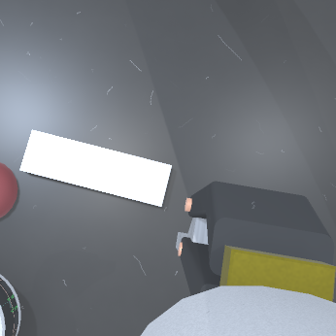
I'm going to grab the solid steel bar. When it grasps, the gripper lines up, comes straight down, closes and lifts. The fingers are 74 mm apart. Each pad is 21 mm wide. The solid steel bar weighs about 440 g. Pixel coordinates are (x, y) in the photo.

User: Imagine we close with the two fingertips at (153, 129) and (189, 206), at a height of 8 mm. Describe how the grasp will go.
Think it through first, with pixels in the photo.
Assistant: Way in: clear.
The fingers overlap it by 4 mm from their tips.
They meet a corner or a slope.
That's too steep for friction to hold.
Answer: It slips out as the fingers close.
